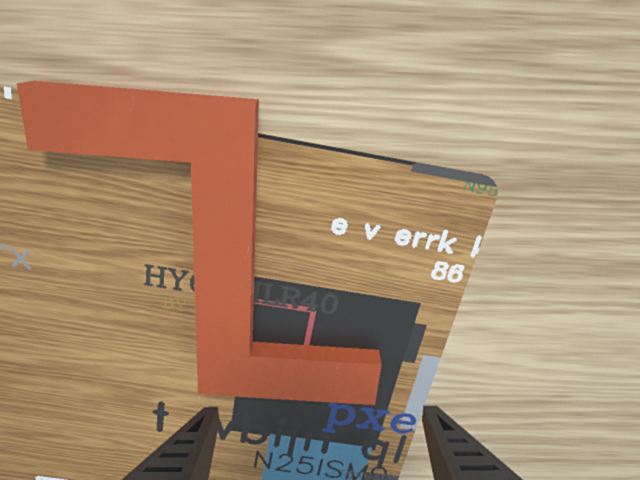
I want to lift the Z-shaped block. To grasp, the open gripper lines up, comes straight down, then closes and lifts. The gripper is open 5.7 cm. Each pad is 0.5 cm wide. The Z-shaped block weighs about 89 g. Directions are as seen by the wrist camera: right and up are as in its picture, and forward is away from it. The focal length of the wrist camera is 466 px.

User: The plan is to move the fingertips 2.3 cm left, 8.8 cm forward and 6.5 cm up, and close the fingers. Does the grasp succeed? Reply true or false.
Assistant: false

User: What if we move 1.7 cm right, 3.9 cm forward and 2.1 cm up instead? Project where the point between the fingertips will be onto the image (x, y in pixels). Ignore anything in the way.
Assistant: (366, 315)

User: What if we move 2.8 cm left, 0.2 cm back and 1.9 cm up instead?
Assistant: (220, 345)
